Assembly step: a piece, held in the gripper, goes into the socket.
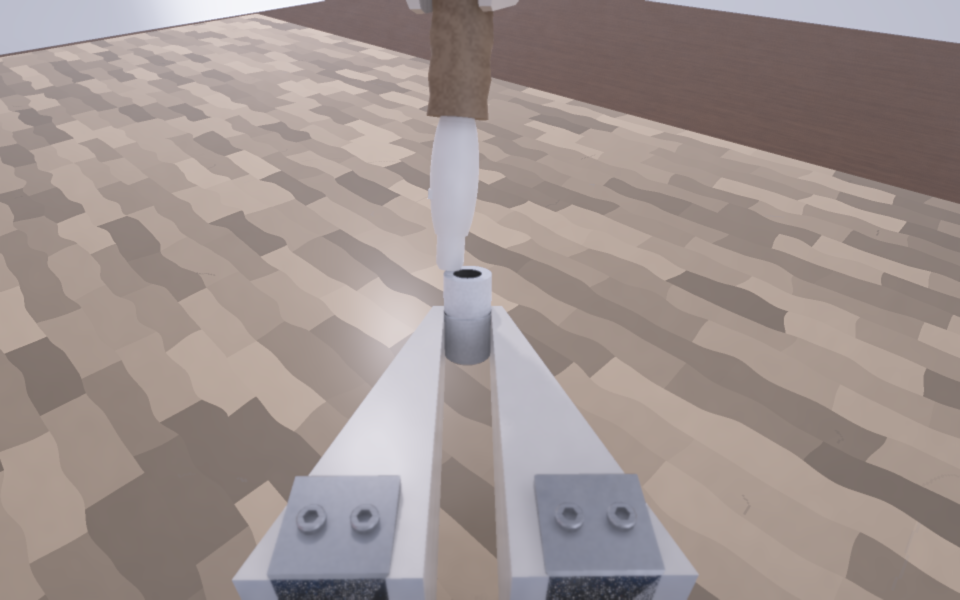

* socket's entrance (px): (467, 273)
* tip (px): (449, 268)
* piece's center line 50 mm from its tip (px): (460, 64)
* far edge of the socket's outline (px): (467, 268)
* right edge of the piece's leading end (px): (460, 269)
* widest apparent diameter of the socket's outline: 29 px
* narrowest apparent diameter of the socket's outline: 10 px
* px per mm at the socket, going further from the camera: 1.3
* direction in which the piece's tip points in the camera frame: [-0.07, 0.96, 0.27]
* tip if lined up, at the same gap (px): (467, 271)
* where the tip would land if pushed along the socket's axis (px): (449, 270)
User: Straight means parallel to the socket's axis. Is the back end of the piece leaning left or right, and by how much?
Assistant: Right, 4°
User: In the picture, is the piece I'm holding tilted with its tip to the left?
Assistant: Yes
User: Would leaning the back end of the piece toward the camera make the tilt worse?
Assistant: No
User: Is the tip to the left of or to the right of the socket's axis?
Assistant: left
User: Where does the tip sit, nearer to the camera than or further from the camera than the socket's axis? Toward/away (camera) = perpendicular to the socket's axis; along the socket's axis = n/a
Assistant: further
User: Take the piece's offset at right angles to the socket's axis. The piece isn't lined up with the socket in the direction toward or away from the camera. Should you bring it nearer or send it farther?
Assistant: Nearer
